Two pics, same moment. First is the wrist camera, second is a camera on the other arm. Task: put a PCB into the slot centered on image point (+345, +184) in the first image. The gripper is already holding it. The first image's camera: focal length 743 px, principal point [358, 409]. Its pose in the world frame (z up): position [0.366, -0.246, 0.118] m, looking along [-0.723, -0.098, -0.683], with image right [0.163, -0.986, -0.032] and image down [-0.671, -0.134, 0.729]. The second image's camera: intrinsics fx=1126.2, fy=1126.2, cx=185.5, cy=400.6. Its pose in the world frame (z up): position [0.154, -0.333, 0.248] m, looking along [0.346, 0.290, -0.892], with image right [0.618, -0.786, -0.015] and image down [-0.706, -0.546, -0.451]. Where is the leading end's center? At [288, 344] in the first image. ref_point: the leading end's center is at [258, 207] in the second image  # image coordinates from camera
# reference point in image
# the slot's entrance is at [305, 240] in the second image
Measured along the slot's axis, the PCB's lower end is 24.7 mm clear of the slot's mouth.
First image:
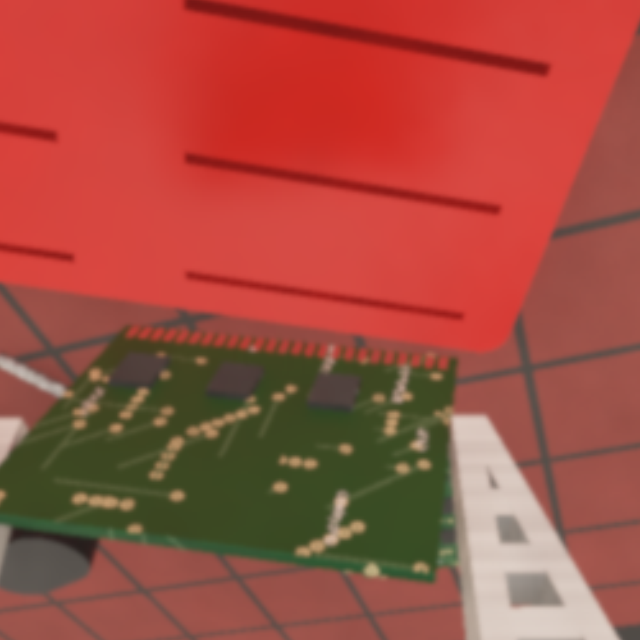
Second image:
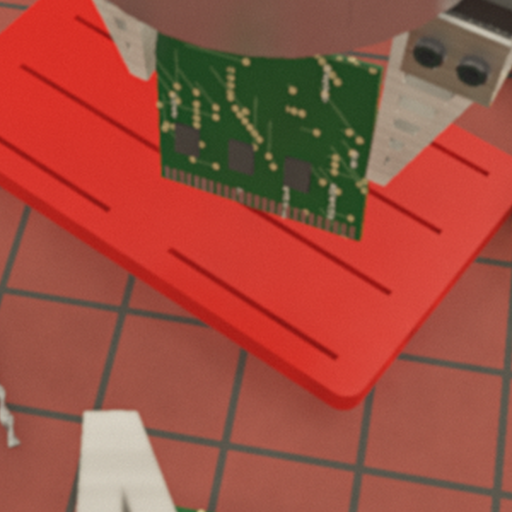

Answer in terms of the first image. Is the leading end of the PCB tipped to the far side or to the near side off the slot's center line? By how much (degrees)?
far side, 11.9°
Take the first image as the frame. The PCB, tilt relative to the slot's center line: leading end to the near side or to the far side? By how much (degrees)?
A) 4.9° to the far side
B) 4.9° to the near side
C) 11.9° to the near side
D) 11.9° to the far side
D
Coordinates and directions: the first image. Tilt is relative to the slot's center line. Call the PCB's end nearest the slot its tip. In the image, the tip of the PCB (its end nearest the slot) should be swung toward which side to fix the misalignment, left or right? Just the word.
left
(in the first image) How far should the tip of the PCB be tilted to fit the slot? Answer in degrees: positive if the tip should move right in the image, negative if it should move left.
-9.1°
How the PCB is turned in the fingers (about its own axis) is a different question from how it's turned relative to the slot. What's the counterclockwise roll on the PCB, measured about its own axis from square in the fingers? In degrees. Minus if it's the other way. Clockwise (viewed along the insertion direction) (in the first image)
-1.5
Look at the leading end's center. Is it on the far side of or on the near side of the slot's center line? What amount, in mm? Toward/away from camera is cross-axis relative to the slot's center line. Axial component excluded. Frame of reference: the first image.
far side, 14.1 mm
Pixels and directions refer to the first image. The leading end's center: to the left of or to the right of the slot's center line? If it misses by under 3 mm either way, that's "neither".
left
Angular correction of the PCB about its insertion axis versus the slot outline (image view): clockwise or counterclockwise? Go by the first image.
clockwise
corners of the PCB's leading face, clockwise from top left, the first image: [130, 324], [454, 356], [453, 365], [132, 333]
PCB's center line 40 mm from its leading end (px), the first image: [202, 518]
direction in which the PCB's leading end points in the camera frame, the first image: [0.16, -0.55, 0.82]
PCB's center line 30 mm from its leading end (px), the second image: [262, 96]
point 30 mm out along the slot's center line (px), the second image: [315, 166]
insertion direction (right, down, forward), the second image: [0.02, 0.45, 0.89]
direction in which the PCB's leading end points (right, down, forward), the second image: [0.02, 0.67, 0.75]
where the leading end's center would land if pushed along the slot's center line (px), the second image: [254, 266]
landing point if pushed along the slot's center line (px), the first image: [301, 251]
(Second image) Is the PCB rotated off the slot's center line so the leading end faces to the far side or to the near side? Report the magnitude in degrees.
near side, 14.8°
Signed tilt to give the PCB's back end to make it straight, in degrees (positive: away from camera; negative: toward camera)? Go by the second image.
-14.8°
